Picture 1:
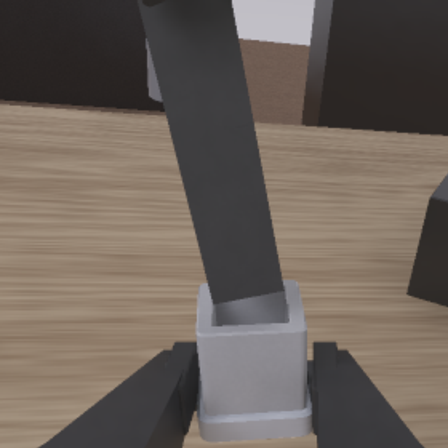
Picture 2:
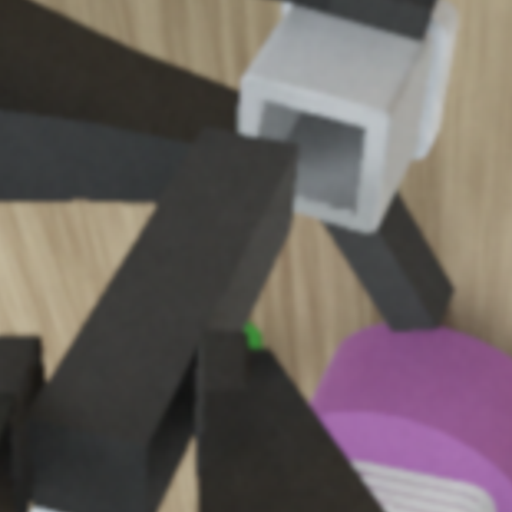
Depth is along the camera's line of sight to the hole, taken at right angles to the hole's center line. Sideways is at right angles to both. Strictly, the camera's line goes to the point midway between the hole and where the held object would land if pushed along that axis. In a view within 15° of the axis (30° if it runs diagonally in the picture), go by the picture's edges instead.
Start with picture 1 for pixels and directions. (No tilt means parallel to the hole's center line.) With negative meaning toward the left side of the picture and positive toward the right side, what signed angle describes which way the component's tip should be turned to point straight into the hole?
-8°
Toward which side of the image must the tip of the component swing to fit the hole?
Left
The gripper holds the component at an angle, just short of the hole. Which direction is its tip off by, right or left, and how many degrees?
Right, 8 degrees
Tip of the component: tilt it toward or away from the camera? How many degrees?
Away, 6°
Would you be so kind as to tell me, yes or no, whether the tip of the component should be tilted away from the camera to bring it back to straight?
Yes
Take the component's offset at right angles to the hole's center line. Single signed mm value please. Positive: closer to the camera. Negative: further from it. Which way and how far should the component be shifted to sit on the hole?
-5
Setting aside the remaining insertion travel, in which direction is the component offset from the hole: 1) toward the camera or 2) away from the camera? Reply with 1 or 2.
1
